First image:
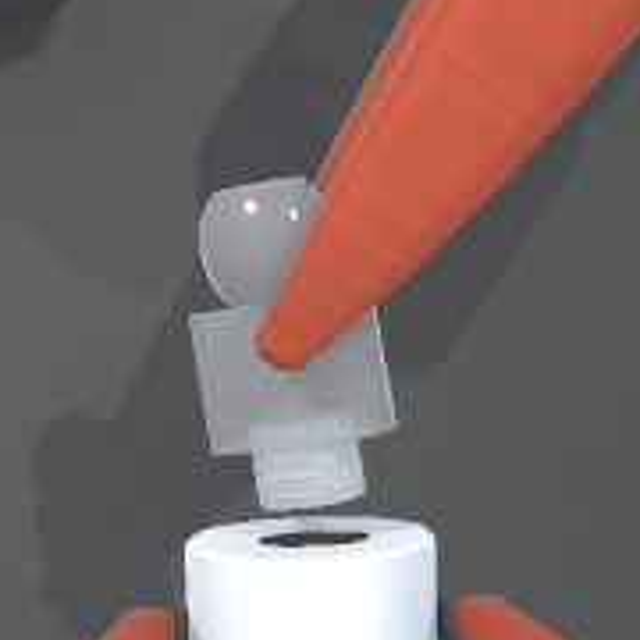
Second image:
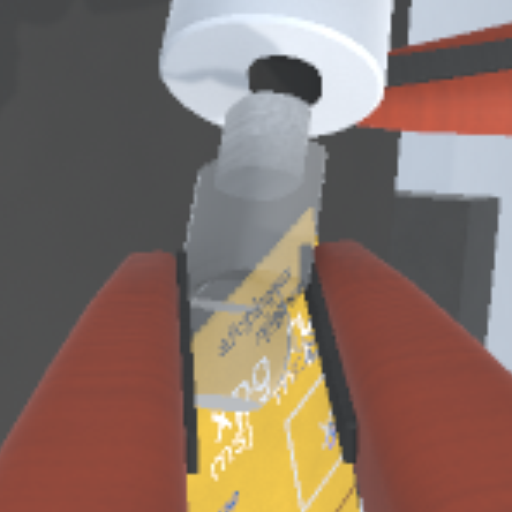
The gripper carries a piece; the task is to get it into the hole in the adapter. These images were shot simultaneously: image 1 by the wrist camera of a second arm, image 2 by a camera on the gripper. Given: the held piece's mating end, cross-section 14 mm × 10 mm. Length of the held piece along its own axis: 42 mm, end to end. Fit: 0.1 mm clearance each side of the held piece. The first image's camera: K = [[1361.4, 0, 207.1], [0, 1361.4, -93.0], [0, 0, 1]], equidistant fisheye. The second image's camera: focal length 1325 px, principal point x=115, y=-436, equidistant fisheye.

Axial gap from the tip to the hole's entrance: 4.8 mm
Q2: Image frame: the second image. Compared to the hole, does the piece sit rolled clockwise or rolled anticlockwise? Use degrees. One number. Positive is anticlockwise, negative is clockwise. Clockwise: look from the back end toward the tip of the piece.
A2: -29.8
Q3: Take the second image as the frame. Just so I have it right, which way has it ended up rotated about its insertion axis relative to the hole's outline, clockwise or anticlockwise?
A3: Clockwise
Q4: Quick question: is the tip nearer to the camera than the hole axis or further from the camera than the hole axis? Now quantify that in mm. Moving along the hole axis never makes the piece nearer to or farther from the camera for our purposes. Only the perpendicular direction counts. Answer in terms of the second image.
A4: 0.0 mm
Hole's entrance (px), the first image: x=314, y=538
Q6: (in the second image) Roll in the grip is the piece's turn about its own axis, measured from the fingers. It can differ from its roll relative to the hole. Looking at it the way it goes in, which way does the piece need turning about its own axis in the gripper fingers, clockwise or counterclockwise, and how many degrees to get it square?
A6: 22.9° counterclockwise
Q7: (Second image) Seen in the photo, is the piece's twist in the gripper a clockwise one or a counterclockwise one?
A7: It's a clockwise twist.
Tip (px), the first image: x=313, y=500
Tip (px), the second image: x=268, y=110
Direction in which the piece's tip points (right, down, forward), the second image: [0.19, -0.68, 0.70]
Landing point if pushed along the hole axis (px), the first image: x=314, y=536
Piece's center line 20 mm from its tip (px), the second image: x=247, y=245
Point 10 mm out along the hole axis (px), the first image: x=312, y=463
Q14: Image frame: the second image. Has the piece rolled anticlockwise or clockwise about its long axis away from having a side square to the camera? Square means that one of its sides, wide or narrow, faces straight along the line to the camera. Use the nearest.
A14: Clockwise
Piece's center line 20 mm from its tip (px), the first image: x=287, y=350
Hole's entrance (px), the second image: x=284, y=83
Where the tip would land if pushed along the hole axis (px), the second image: x=273, y=81
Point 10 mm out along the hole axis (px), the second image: x=275, y=143
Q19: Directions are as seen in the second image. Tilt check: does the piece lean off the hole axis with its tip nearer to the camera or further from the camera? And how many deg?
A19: 8.1° nearer
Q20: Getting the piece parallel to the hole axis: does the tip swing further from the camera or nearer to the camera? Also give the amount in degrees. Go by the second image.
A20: 8.1° further
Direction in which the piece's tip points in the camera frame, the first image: [0.17, 0.95, -0.28]
